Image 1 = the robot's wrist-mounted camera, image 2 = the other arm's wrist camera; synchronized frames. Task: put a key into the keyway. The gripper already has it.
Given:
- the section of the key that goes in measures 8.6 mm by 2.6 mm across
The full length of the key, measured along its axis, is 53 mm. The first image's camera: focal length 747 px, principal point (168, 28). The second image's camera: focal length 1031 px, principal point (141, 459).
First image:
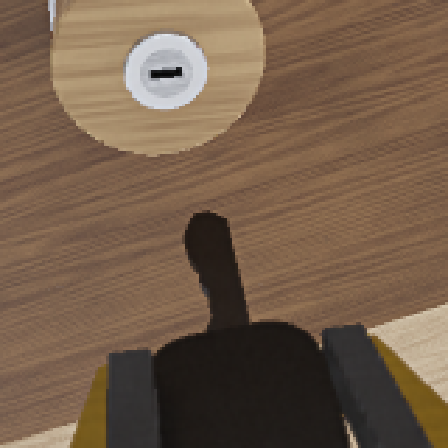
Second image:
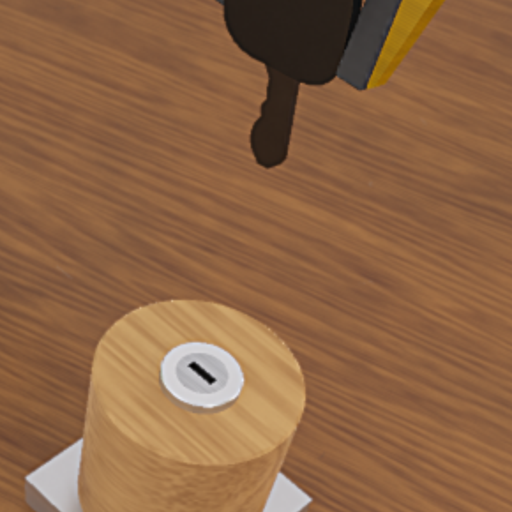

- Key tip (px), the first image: (202, 216)
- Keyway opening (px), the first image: (166, 73)
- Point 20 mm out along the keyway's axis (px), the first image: (174, 109)
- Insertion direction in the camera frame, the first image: [-0.11, -0.38, 0.92]
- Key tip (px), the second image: (265, 163)
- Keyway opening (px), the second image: (202, 373)
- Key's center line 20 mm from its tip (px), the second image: (277, 88)
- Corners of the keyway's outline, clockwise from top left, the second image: (186, 365), (194, 360), (217, 380), (210, 385)
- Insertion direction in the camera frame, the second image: [-0.12, 0.59, 0.80]
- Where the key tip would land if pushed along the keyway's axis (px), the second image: (210, 366)
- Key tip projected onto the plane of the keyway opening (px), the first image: (165, 62)
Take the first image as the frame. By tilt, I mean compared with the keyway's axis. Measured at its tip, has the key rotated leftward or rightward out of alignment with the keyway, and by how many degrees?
Rightward, 2°
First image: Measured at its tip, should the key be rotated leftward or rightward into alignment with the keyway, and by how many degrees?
Leftward, 2°
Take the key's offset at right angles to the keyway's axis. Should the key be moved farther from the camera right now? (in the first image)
Yes
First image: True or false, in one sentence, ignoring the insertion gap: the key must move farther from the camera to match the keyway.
True, it must move farther from the camera.
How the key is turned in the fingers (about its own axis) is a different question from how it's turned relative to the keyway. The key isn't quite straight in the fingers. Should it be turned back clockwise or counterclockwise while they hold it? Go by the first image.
It should be turned back clockwise, 7 degrees.
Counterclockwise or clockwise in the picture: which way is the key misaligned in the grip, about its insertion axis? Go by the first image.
counterclockwise
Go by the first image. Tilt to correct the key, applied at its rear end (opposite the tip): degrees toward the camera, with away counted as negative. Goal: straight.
8°
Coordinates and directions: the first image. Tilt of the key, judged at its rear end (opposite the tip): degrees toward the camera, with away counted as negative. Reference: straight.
-8°
